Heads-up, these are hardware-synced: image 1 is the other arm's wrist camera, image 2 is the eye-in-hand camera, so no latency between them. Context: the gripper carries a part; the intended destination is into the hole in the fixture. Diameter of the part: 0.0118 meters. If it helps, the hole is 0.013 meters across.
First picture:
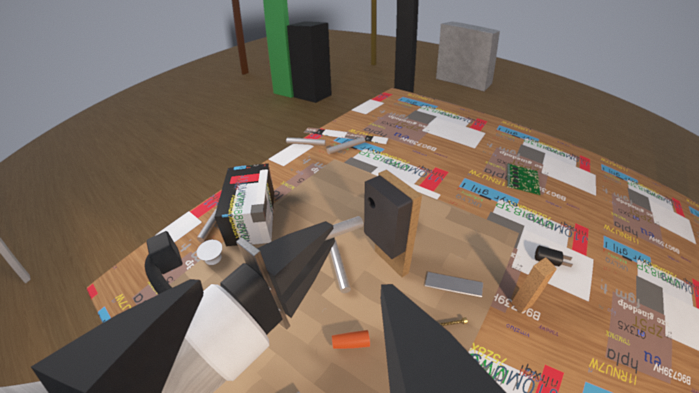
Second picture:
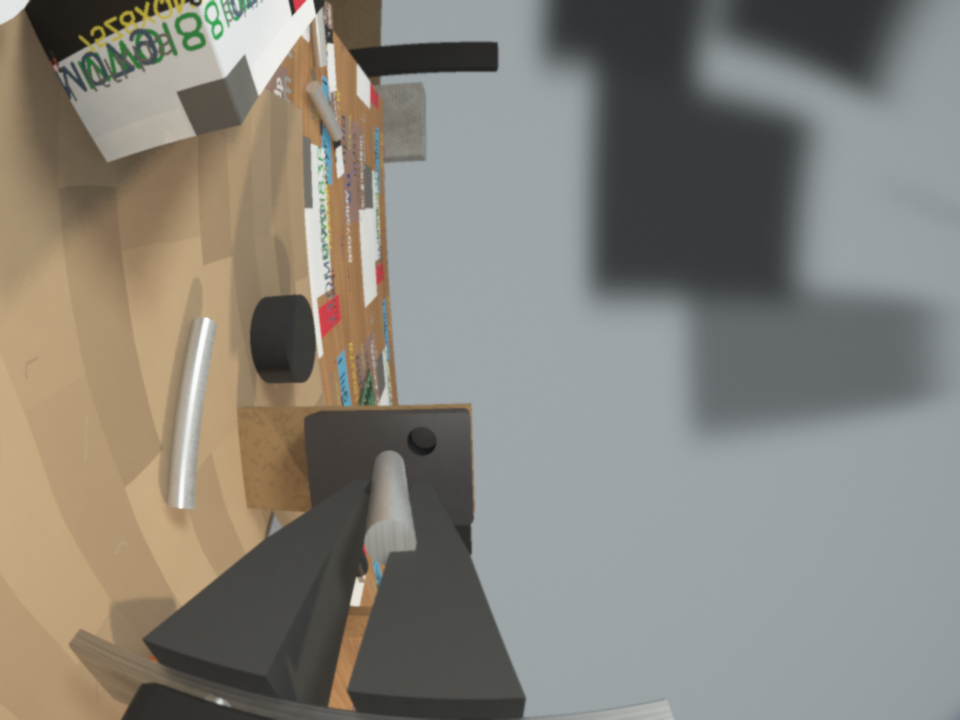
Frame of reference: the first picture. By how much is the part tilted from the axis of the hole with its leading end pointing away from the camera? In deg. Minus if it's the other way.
7.0

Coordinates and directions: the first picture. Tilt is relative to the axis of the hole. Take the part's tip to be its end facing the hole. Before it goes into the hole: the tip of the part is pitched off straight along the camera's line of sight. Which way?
Away from the lens

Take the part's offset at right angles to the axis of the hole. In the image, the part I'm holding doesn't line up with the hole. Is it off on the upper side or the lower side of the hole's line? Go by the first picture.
lower

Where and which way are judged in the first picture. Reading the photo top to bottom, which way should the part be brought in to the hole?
Toward the top

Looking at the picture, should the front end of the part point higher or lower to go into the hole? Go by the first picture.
higher

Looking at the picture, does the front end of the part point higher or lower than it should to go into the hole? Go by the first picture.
lower

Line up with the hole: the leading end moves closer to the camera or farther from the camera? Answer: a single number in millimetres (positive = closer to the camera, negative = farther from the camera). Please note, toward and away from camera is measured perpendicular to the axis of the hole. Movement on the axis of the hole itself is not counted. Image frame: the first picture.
4.7

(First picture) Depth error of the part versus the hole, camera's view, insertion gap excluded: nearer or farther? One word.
farther

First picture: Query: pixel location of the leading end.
(359, 221)

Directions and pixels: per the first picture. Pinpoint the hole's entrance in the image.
(371, 202)

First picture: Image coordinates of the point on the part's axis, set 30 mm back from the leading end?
(334, 230)

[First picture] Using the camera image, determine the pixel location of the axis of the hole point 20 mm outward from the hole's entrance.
(355, 210)

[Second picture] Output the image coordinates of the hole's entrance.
(421, 441)

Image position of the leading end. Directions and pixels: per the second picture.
(389, 465)

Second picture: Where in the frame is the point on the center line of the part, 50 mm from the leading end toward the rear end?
(389, 504)

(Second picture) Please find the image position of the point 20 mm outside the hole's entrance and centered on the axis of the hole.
(417, 450)

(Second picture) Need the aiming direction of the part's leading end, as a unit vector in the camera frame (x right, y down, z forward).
[-0.20, 0.00, 0.98]

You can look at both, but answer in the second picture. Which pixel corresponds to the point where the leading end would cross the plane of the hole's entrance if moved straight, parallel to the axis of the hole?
(396, 454)

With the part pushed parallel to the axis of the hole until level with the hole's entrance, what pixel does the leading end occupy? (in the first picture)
(374, 214)
